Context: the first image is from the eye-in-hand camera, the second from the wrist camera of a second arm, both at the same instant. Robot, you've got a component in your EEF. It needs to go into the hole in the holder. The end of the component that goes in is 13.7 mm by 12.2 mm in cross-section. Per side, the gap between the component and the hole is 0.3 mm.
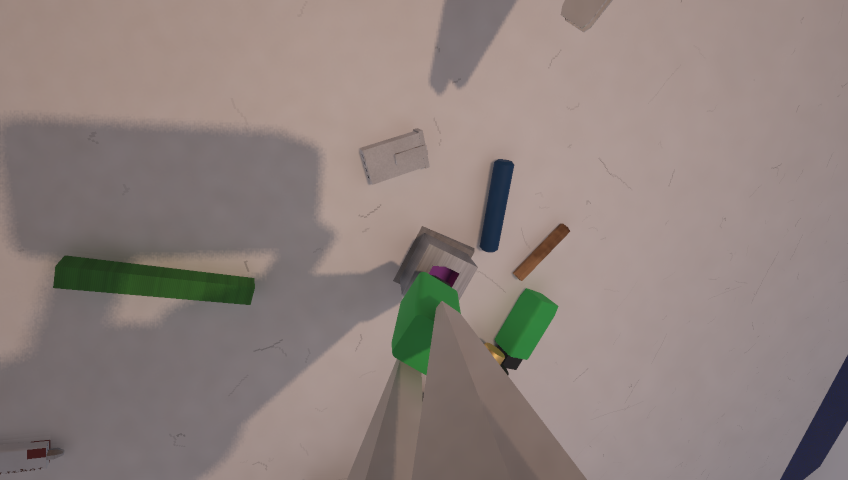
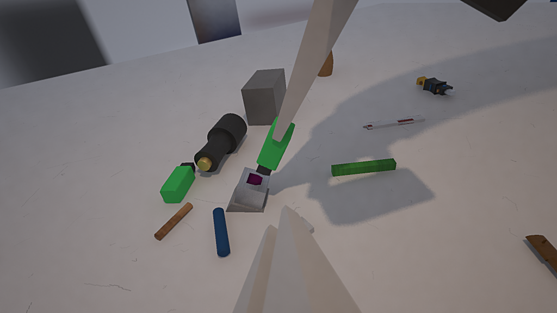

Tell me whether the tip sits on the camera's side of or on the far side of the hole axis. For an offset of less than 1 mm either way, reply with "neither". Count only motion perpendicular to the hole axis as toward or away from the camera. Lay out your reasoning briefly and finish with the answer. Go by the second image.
The second image: tip at (264,170), hole at (254,179)
The first image: tip at (429,289), hole at (440,281)
Let g be the gap along the axis, d the offset away from the second image's camera, and s the offset to the right in the second image
s ≈ 5.8 mm
In the second image it looks 9.6 mm out along the axis: 0.74 g + 0.67 d - 0.01 s = 9.6
In the first image it looks -5.6 mm across the axis (right is positive): -0.74 d - 0.67 s = -5.6
Solving: g = 11.0 mm, d = 2.3 mm
Answer: Far side
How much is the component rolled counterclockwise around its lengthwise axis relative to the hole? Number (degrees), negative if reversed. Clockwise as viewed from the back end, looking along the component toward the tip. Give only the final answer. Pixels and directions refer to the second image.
-4
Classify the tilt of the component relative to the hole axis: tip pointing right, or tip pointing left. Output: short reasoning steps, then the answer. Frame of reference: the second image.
Tip at (264,170)
30 mm back along its center line: (276,143)
If it were straight, that would be at (271,142)
The difference has a component of 5.1 px right
At about 1.25 px/mm, that's 5.1 / 1.25 = 4.1 mm
Its back end leans asin(4.1 / 30) = 8° that way, so its tip points left
Answer: Left
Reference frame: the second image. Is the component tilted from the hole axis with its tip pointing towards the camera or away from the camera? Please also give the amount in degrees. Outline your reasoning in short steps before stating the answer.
Tip at (264,170)
30 mm back along its center line: (276,143)
If it were straight, that would be at (271,142)
The difference has a component of 0.7 px away from the camera
At about 0.69 px/mm, that's 0.7 / 0.69 = 1.0 mm
Its back end leans asin(1.0 / 30) = 2° that way, so its tip points towards the camera
Answer: Towards, 2°
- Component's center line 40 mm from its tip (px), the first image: (427,334)
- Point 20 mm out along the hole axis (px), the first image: (447,299)
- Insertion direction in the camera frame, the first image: [-0.11, -0.25, 0.96]
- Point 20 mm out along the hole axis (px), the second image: (258,162)
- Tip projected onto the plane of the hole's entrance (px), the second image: (261,179)
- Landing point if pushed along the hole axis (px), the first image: (426,280)
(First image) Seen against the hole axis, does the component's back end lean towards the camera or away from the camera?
Towards
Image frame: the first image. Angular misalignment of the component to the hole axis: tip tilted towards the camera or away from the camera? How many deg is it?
Away, 4°
